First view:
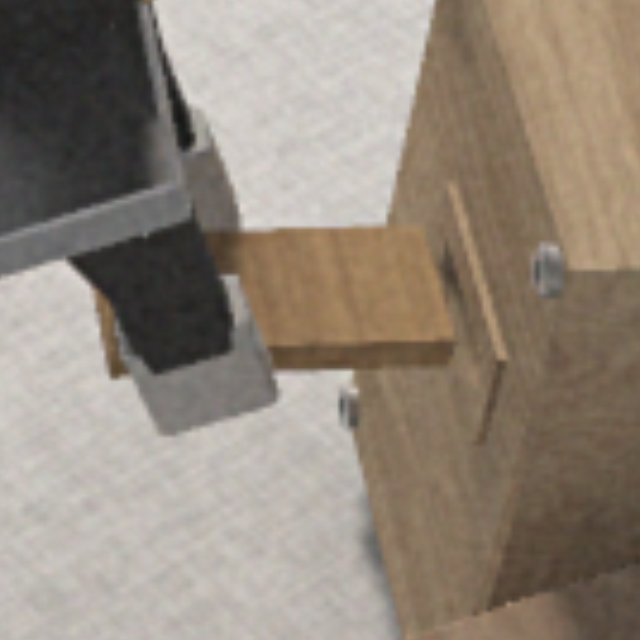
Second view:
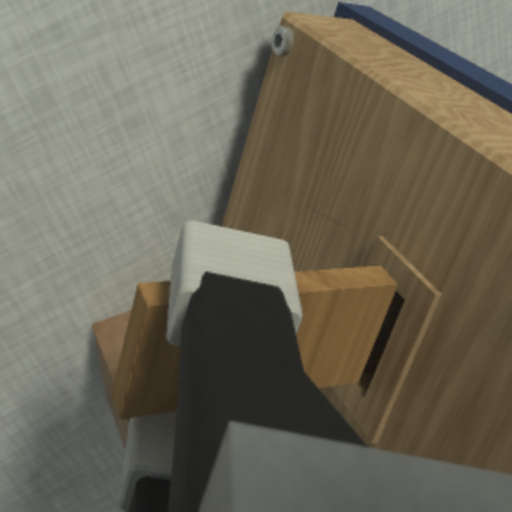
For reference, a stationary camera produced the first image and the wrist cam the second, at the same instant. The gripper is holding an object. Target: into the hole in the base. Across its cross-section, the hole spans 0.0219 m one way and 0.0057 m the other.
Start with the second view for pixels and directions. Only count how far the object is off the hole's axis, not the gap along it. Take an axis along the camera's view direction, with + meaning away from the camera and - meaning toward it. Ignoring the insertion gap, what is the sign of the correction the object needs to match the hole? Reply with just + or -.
+

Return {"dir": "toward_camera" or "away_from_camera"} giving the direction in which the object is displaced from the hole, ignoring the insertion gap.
{"dir": "toward_camera"}

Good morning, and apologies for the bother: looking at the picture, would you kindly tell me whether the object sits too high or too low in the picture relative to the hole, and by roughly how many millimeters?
Too high, by 2.5 mm

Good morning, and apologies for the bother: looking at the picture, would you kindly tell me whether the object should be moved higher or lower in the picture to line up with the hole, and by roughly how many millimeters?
Lower, by 2.5 mm
